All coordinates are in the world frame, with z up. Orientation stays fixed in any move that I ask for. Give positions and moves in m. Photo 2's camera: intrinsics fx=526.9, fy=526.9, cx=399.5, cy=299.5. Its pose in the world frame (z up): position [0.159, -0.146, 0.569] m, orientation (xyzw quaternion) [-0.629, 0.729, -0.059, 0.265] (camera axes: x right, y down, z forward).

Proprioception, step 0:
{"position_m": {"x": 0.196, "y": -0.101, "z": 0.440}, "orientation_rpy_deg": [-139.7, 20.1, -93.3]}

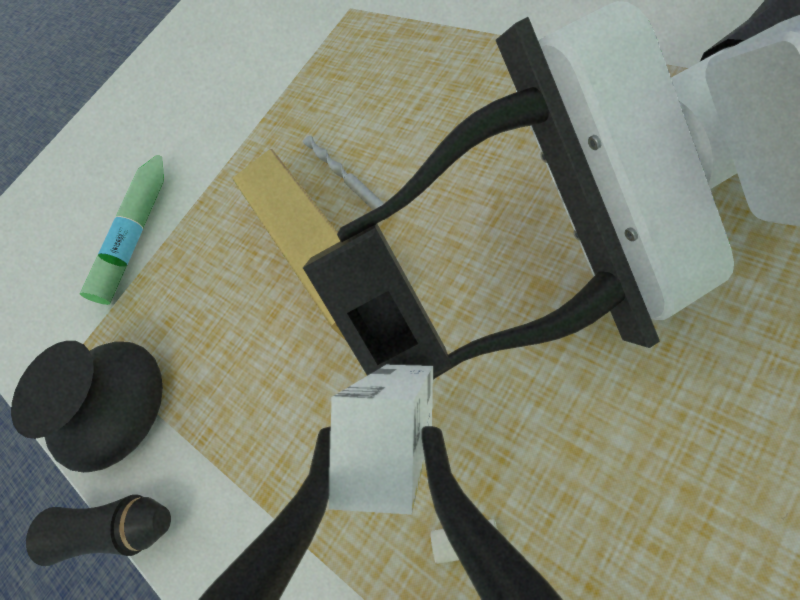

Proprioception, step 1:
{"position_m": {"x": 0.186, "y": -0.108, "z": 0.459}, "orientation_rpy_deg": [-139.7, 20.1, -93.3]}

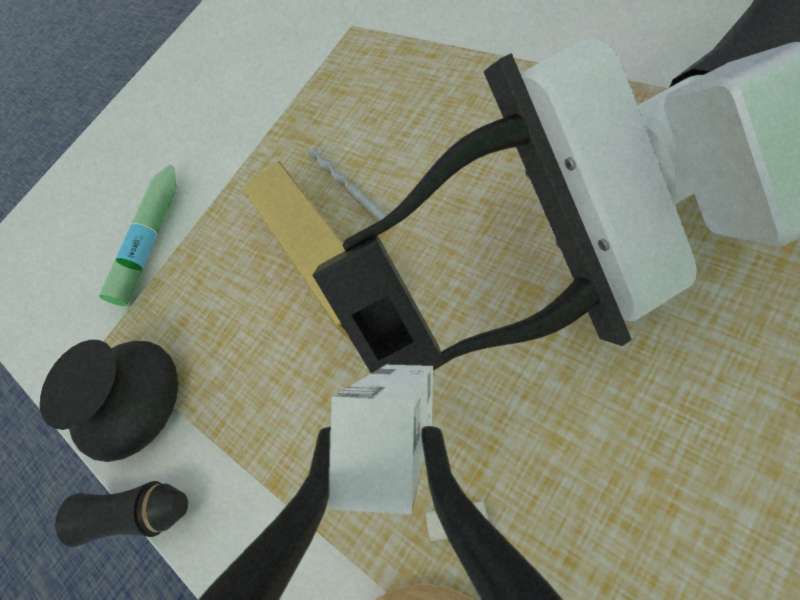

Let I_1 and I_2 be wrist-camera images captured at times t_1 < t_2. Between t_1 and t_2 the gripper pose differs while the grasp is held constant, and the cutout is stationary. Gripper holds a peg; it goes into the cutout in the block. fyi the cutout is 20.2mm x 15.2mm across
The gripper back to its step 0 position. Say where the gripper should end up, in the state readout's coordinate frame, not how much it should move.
{"x": 0.196, "y": -0.101, "z": 0.440}
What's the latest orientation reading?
[-139.7, 20.1, -93.3]
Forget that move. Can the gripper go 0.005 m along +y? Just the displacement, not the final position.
{"x": 0.000, "y": 0.005, "z": 0.000}
